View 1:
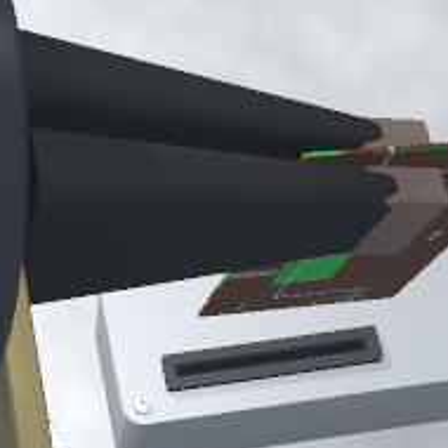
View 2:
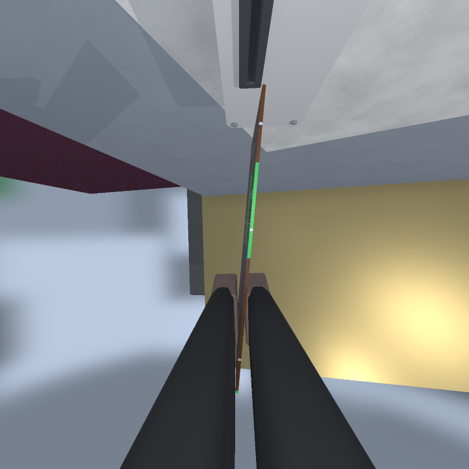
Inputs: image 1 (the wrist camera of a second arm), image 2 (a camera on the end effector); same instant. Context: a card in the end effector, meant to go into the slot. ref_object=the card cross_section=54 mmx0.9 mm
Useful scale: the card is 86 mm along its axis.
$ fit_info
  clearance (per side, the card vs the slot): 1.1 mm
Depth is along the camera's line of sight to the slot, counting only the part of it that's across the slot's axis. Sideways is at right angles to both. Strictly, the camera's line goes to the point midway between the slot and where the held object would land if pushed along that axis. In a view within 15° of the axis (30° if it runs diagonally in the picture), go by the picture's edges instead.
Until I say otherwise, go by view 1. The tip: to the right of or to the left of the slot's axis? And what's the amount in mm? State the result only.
right, 0.4 mm

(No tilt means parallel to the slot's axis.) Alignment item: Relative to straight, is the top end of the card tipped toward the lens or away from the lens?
The top end is tipped 2° toward the lens.

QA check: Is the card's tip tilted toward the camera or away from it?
The tip is tilted 2° away from the camera.
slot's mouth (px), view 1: x=272, y=356
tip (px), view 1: x=296, y=306
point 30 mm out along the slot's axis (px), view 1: x=292, y=310
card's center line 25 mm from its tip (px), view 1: x=329, y=269
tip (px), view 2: x=256, y=123
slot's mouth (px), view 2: x=254, y=33
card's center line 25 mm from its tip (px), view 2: x=250, y=191
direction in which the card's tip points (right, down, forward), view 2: [0.08, -0.99, -0.11]
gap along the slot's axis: 32.5 mm
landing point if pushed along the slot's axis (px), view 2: x=254, y=34
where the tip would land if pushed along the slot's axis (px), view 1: x=274, y=356

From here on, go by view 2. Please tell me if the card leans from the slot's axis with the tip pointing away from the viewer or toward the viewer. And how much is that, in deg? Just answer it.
toward, 5 degrees

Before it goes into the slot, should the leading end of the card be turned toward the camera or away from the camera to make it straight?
away

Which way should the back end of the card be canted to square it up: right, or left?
It should be canted right.
